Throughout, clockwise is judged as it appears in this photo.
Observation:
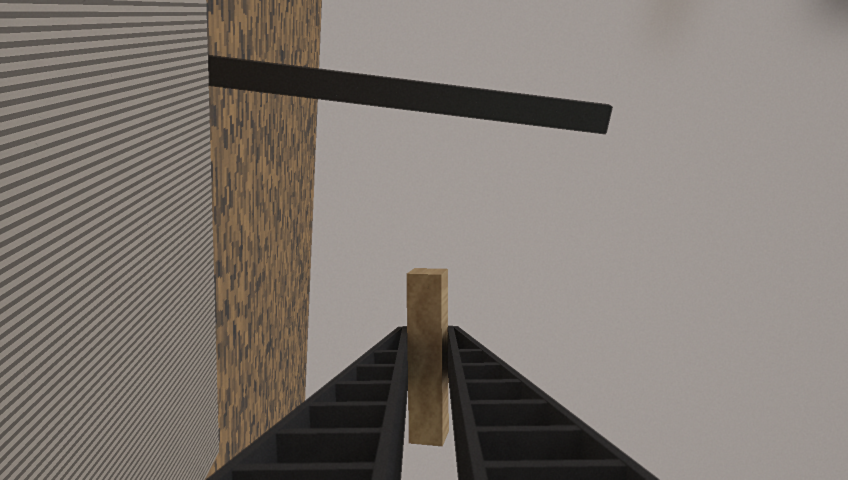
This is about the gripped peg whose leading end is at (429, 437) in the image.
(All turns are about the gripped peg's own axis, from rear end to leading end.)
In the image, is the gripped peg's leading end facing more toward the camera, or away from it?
Away

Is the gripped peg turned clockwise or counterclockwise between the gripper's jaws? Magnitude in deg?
12 degrees clockwise
